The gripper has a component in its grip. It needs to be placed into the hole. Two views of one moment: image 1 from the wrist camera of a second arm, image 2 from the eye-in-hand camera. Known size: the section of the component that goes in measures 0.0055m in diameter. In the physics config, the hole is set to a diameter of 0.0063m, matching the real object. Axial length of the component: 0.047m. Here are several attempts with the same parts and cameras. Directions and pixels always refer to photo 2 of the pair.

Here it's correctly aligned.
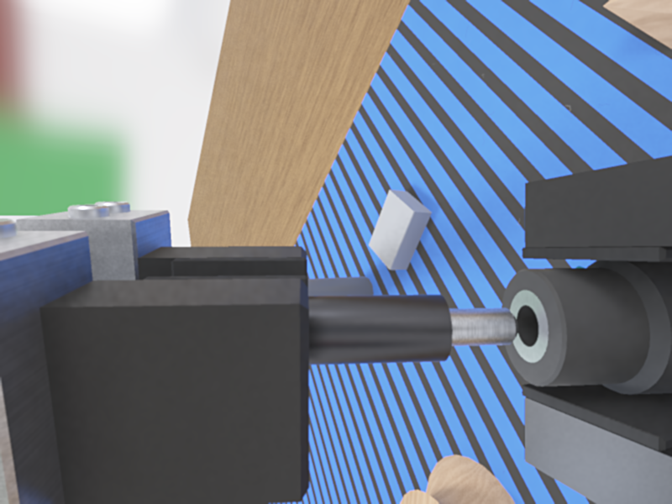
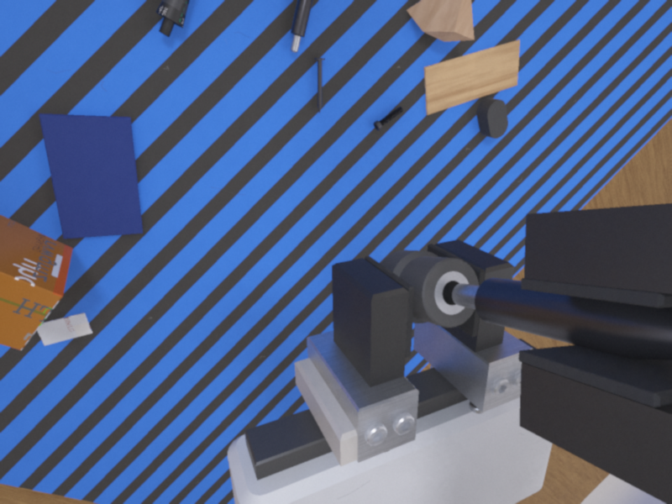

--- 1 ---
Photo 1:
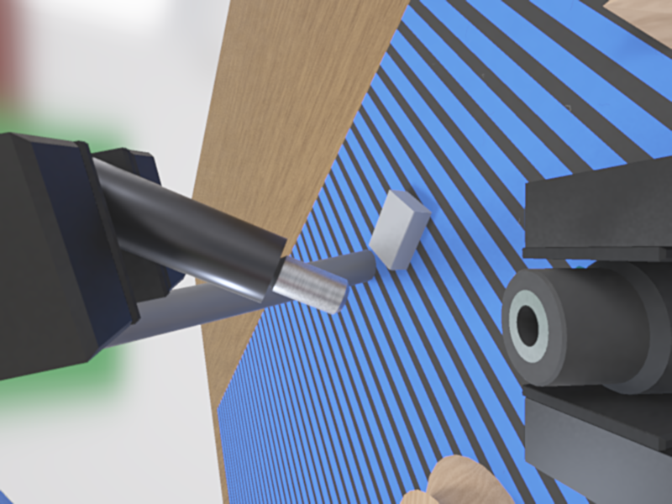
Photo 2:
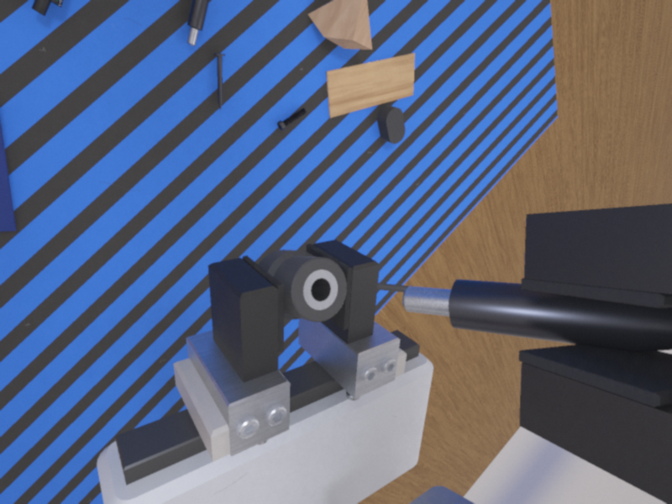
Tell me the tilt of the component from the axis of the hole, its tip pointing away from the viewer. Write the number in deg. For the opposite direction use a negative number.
-23
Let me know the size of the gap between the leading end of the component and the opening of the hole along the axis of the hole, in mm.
27.9 mm

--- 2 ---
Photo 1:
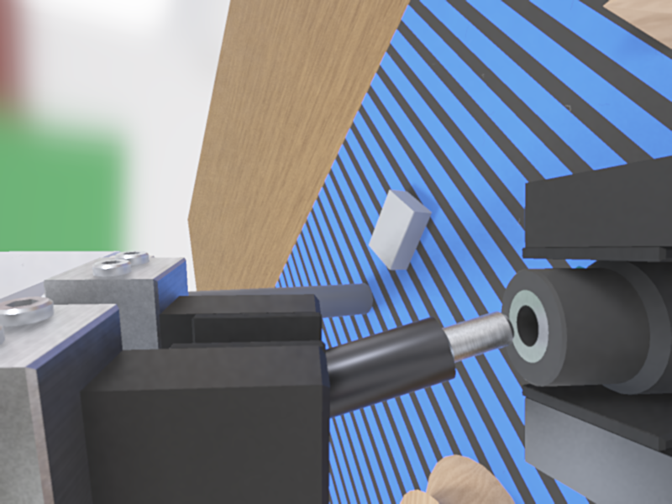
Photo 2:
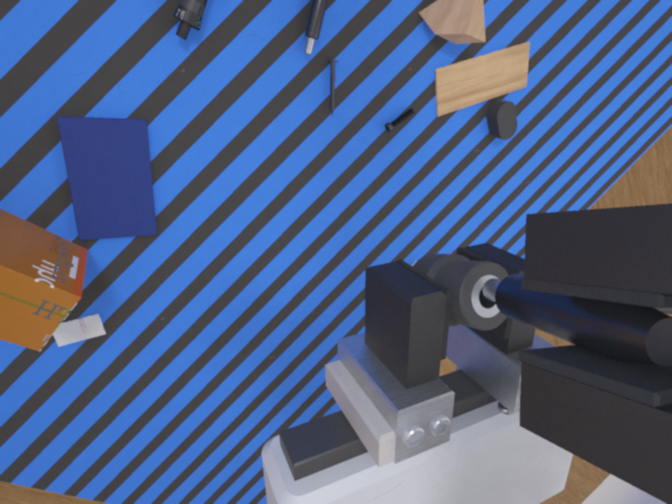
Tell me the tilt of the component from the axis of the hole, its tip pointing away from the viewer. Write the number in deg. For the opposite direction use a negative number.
16
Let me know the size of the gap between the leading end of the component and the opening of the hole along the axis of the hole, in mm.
2.0 mm
